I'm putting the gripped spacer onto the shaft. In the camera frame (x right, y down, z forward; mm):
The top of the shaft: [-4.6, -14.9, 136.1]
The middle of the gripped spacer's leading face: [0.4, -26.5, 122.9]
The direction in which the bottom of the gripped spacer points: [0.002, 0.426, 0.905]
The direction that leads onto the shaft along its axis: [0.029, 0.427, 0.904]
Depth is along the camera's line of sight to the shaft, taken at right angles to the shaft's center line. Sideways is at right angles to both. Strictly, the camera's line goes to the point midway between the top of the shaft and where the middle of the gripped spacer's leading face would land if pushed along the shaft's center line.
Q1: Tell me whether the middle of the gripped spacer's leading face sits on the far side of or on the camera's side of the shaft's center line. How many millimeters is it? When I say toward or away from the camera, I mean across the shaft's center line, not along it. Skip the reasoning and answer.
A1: far side, 4.5 mm
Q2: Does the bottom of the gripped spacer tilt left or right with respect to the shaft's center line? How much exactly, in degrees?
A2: left, 2°
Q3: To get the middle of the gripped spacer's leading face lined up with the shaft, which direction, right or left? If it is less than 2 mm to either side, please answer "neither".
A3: left
